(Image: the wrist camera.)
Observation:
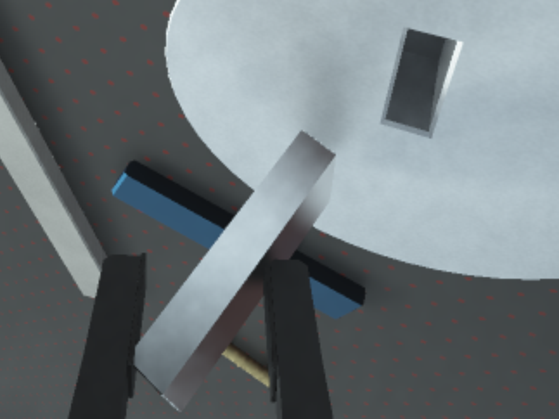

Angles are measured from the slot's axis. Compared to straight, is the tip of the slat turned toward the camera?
Yes

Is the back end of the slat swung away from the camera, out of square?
Yes

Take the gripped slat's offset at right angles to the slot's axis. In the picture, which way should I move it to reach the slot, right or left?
right

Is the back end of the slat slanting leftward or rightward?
It slants leftward.

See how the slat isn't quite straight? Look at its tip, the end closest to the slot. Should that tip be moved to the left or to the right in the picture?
Left

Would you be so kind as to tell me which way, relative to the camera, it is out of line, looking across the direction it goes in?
Away from the camera
